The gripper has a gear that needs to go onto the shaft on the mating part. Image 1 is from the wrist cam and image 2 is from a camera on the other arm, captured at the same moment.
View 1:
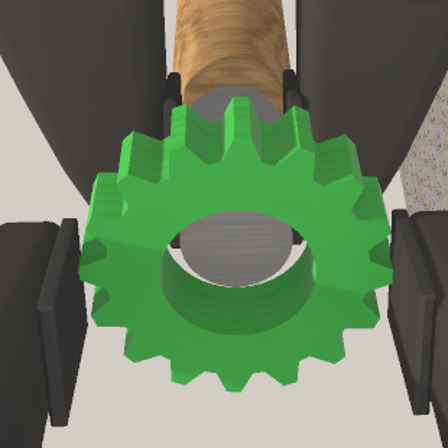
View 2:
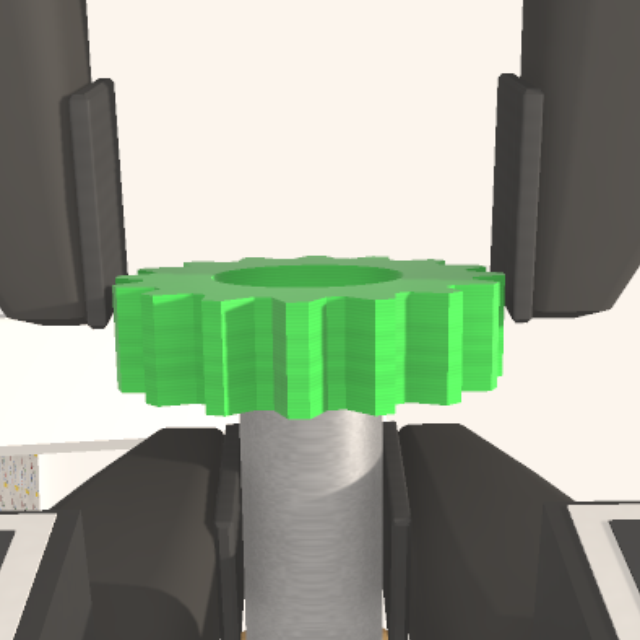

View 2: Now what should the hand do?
Shift the gear 0.0016 m farther from the camera. Then guide it straight on.
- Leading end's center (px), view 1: (236, 228)
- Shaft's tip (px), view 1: (236, 241)
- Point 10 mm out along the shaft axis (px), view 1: (238, 310)
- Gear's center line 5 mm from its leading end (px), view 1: (237, 261)
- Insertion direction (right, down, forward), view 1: [-0.04, -0.56, 0.83]
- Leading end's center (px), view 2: (309, 374)
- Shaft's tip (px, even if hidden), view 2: (310, 372)
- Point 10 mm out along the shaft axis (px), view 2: (308, 232)
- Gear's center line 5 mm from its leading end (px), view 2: (308, 304)
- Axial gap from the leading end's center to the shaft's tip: 0.0002 m
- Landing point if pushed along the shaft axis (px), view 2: (309, 376)
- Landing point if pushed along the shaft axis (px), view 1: (236, 227)
